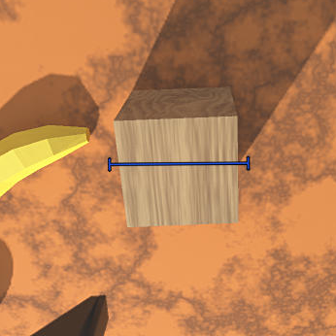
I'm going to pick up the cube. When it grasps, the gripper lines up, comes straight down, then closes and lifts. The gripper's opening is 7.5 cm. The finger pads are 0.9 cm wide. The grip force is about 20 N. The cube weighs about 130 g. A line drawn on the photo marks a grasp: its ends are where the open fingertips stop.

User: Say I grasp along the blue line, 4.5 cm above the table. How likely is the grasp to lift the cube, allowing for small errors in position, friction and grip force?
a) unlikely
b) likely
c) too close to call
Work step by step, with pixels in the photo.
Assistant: Open fingertips: (109, 164) and (248, 163)
Way in: clear.
The fingers overlap it by 1.5 cm from their tips.
Width at the pads: 5.9 cm
Once gripped, the pads press on it head-on.
Weight: about 130 g
Center of mass: (181, 152), 0.1 cm horizontally from the middle of where it's gripped
The pads can hold that.
Answer: b
